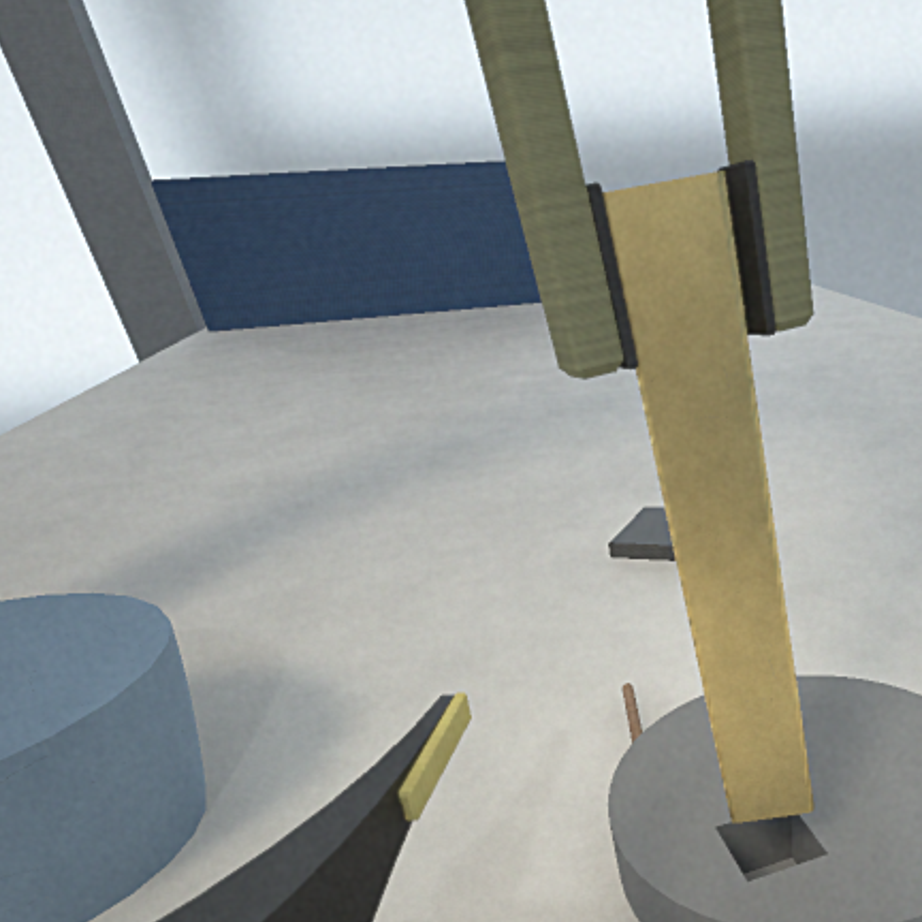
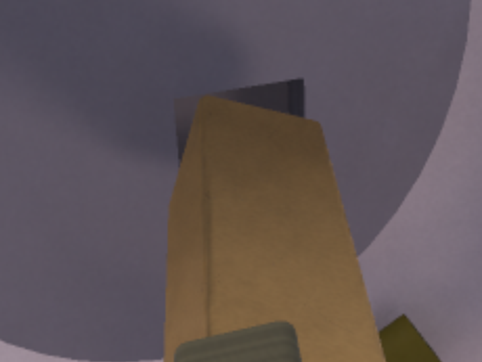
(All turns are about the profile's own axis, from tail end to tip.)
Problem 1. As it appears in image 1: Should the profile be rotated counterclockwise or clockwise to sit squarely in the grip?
counterclockwise
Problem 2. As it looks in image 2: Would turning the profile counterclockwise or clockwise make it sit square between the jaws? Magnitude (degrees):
29° counterclockwise
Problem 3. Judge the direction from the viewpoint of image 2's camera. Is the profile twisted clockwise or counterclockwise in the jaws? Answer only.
clockwise
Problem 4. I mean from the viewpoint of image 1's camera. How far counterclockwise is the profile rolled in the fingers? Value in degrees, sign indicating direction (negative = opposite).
-29
